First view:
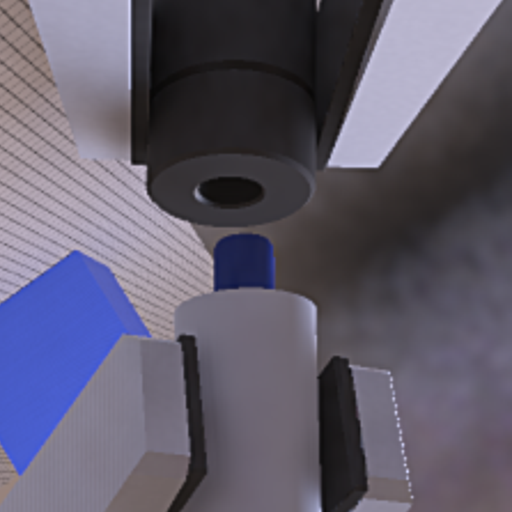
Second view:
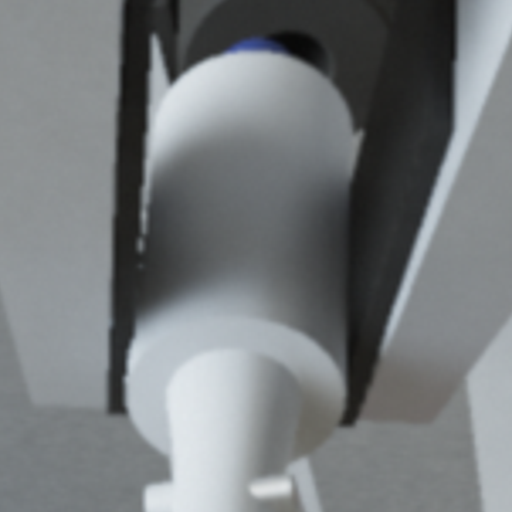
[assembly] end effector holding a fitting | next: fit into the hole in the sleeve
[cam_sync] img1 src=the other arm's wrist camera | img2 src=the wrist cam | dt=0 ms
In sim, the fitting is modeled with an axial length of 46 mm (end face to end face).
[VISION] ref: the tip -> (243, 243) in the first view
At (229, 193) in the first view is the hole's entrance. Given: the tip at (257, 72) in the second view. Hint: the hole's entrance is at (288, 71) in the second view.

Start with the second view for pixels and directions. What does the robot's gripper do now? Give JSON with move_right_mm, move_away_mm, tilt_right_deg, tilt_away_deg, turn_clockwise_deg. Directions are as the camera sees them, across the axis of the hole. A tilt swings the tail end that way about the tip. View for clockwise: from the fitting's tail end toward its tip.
{"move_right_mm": 2.1, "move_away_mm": 2.7, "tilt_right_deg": 2, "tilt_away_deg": 1, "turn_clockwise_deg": 0}
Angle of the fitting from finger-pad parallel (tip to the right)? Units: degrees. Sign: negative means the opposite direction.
2.5
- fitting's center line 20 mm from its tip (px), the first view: (246, 457)
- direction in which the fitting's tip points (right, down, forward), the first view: [0.00, -0.98, 0.18]
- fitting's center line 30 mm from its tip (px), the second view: (234, 407)
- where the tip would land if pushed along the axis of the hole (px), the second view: (257, 37)
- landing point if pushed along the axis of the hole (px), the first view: (244, 208)
